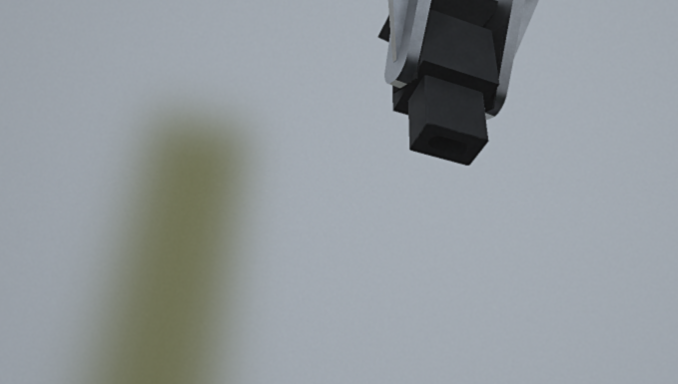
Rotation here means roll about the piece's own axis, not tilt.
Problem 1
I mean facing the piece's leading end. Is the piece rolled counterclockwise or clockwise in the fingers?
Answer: Counterclockwise
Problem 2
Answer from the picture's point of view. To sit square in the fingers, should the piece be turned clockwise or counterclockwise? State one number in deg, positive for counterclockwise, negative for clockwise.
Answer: -6
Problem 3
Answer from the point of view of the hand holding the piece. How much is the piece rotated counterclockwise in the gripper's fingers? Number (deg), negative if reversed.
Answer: -6
